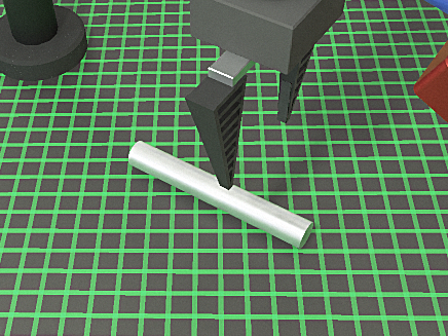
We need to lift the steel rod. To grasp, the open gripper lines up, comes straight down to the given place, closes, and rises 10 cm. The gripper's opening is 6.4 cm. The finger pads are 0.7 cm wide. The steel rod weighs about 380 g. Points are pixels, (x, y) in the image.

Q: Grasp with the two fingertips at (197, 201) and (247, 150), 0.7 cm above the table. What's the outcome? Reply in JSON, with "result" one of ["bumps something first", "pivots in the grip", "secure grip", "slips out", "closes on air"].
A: {"result": "secure grip"}
